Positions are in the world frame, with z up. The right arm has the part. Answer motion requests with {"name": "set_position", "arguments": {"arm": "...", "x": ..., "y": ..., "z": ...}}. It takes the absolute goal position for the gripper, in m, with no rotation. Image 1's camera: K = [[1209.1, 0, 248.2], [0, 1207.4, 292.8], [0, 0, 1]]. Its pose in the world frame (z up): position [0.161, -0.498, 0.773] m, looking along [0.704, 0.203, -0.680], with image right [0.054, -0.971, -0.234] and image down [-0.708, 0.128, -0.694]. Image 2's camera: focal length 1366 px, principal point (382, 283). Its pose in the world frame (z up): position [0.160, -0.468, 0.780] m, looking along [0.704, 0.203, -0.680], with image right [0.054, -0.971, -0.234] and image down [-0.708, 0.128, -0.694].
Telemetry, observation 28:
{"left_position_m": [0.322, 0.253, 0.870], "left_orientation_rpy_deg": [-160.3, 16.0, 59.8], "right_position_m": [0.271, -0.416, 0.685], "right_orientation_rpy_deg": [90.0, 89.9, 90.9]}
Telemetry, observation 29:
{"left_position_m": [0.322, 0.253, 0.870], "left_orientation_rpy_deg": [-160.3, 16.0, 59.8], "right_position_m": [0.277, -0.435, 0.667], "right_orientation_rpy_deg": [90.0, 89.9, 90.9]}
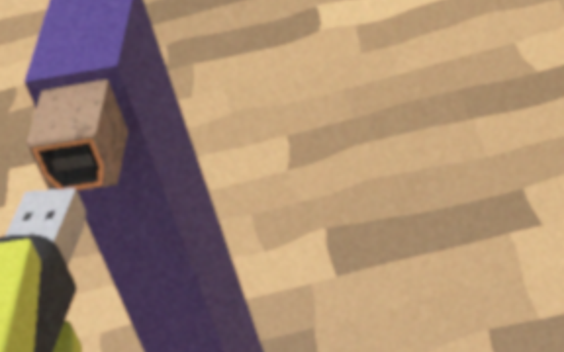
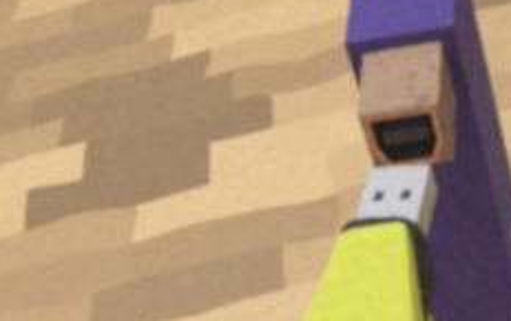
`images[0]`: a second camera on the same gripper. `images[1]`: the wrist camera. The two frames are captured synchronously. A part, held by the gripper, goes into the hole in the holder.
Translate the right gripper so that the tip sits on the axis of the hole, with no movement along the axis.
{"name": "set_position", "arguments": {"arm": "right", "x": 0.277, "y": -0.434, "z": 0.664}}
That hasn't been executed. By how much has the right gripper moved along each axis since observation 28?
[0.006, -0.019, -0.018]
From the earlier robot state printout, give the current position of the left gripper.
[0.322, 0.253, 0.870]
